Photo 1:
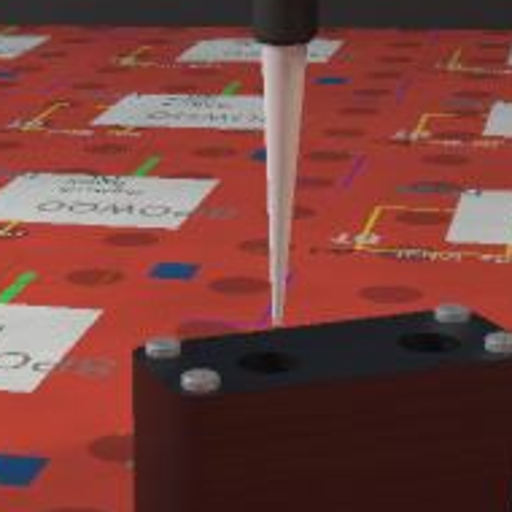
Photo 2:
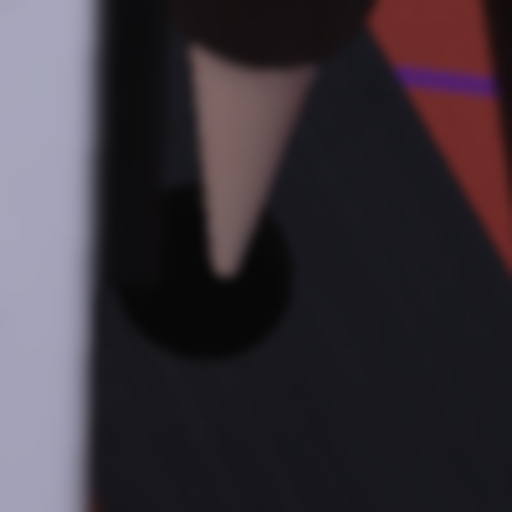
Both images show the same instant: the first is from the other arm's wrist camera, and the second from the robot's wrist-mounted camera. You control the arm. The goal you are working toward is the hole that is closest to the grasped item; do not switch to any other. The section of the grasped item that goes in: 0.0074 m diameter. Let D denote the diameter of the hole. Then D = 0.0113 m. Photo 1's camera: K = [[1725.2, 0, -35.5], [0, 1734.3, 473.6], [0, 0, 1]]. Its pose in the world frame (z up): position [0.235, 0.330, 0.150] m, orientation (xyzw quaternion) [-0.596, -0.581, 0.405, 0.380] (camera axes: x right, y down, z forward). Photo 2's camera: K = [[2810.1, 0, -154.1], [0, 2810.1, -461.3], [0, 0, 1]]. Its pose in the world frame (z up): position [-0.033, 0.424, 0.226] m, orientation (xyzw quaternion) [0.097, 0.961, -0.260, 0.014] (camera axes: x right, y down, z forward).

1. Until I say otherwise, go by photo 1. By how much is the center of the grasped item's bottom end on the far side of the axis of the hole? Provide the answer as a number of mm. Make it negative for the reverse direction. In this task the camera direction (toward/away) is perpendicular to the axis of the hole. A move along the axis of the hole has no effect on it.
1.1
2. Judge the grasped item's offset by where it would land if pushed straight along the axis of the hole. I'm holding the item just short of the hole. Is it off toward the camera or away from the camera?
It's off away from the camera.
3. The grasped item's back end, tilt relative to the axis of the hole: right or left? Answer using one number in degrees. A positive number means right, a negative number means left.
0
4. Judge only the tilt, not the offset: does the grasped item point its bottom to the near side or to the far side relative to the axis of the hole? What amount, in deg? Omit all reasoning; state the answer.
0°
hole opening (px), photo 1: [268, 362]
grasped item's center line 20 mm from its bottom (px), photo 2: [240, 159]
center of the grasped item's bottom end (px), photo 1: [277, 324]
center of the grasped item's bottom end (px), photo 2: [226, 262]
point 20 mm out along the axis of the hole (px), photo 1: [271, 250]
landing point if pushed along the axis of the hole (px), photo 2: [222, 291]
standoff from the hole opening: 6.6 mm
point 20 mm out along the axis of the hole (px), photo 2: [214, 173]
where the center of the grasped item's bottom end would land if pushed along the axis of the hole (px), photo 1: [276, 360]
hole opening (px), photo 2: [203, 270]
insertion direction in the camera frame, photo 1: [0.04, 0.92, 0.38]
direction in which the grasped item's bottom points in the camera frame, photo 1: [0.04, 0.92, 0.38]
